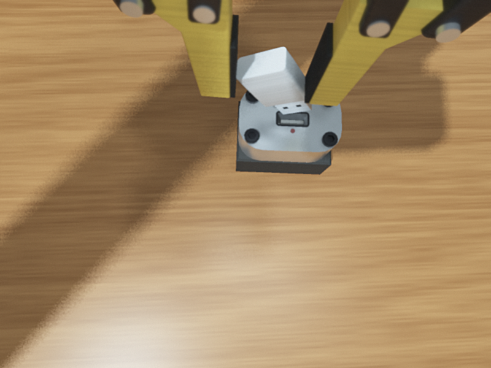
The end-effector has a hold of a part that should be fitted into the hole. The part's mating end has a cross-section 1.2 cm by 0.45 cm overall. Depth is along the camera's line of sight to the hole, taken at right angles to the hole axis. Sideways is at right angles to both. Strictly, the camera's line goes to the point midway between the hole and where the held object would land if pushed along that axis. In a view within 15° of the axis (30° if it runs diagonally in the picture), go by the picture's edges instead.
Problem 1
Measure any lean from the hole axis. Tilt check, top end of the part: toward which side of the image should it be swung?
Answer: Right
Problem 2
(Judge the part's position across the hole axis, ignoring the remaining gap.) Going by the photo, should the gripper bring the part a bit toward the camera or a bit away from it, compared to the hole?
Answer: A bit toward the camera, 0.8 mm.
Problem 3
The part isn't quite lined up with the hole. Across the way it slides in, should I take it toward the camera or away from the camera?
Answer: toward
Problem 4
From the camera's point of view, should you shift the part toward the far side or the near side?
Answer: The near side
